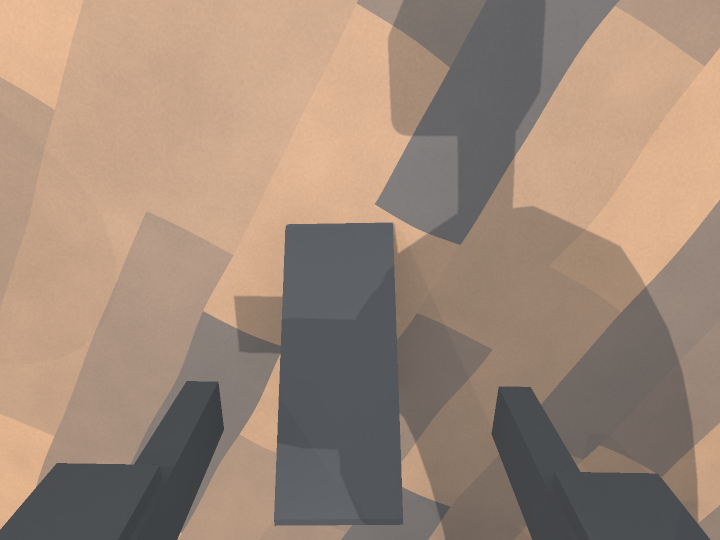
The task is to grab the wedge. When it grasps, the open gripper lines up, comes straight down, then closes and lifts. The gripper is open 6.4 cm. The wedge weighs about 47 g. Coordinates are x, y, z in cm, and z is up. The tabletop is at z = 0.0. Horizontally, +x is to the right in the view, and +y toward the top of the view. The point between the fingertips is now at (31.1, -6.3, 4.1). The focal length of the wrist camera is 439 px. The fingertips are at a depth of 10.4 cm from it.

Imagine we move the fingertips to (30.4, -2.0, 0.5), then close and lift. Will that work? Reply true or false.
false
